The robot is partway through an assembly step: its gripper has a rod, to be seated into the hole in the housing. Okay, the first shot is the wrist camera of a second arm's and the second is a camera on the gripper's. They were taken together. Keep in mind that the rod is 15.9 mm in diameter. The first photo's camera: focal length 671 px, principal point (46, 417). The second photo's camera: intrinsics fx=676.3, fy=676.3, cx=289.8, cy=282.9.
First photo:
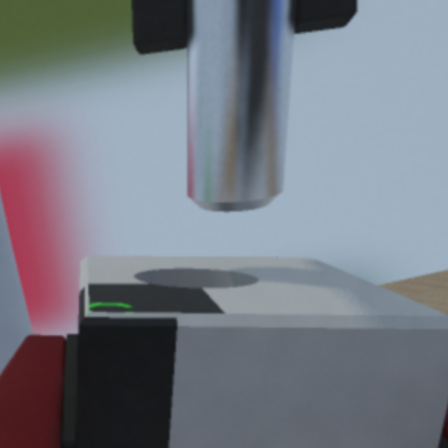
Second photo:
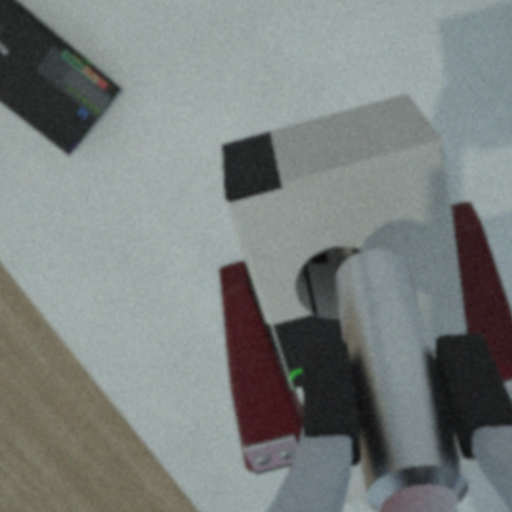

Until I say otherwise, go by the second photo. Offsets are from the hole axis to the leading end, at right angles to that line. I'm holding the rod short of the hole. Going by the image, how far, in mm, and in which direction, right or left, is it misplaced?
7.7 mm, right
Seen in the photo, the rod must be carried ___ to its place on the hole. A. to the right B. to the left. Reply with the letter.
B
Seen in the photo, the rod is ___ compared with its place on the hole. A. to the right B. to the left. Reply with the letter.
A
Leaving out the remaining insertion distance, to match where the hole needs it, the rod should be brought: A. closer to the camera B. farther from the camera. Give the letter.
B
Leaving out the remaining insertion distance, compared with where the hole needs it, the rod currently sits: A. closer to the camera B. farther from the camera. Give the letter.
A
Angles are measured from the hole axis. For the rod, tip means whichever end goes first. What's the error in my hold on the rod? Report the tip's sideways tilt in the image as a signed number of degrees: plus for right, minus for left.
6°
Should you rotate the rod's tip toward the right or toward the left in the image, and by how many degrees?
Toward the left, 6°
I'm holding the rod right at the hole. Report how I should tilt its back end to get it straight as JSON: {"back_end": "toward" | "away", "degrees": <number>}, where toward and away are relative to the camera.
{"back_end": "toward", "degrees": 8}
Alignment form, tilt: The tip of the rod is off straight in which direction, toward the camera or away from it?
The tip is off straight by 8° toward the camera.
